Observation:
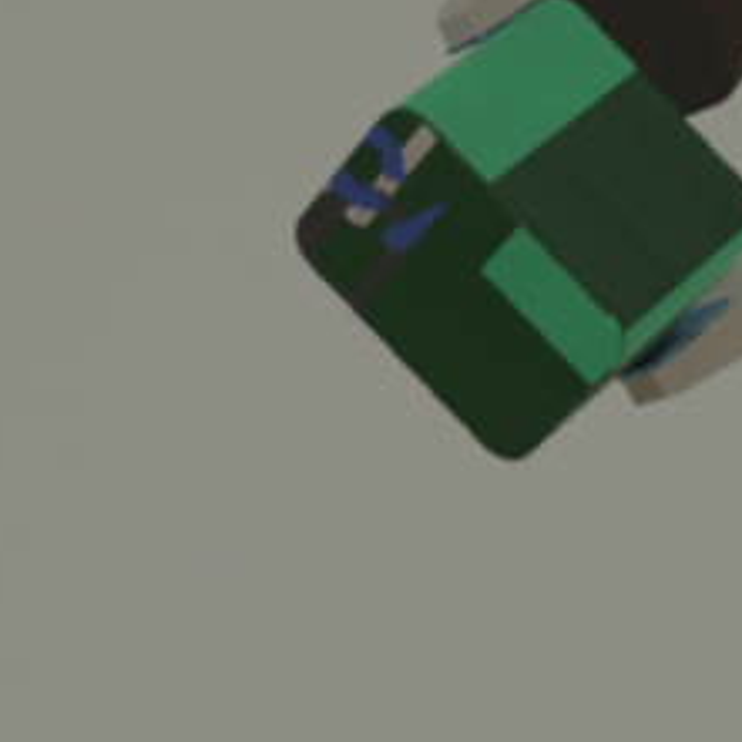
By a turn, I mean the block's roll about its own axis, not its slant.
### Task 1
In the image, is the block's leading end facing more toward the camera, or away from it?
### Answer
toward

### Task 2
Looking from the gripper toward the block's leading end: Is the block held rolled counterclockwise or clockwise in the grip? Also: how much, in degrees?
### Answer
22 deg clockwise

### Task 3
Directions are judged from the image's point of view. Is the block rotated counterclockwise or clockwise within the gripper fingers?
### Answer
counterclockwise

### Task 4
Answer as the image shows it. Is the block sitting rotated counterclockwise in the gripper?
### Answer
yes

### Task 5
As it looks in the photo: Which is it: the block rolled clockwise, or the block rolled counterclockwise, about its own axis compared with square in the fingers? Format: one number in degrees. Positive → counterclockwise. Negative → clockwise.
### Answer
22
